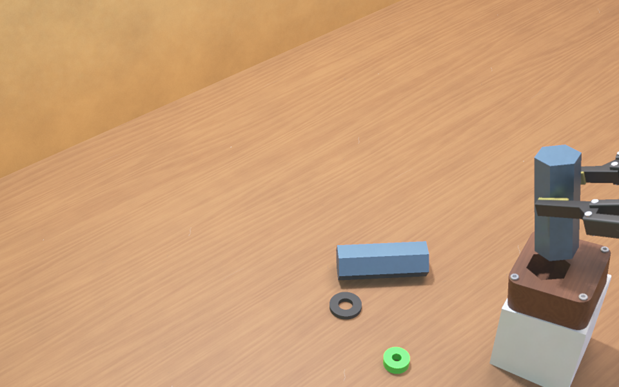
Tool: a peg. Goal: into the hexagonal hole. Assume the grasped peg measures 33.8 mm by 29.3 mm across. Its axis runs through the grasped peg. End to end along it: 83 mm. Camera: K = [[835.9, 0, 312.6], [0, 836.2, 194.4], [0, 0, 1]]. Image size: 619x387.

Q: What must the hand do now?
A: Swing the peg's rear end 4 degrees to the right and 6 degrees nearer to the camera, pivoting on its leading end. Move the peg 5.0 mm to the left and 7.4 mm nearer to the camera. Then slide it straight in.
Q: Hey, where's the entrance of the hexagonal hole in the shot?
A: x=548, y=266
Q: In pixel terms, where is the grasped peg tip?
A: x=556, y=249
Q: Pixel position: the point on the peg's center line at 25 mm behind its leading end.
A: x=557, y=222
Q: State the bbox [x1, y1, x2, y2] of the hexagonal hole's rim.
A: [527, 252, 570, 279]
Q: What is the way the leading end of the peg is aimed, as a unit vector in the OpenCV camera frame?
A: [0.14, 0.85, 0.50]
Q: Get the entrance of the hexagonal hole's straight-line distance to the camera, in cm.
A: 67.9 cm
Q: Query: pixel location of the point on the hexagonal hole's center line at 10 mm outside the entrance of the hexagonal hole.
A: x=549, y=256
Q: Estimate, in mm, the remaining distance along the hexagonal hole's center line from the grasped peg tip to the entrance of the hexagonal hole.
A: 12.1 mm
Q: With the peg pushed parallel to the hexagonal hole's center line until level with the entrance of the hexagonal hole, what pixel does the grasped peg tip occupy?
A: x=555, y=260
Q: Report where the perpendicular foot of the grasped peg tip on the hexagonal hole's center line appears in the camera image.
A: x=549, y=254
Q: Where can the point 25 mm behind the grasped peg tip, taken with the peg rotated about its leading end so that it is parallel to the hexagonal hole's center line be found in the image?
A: x=559, y=224
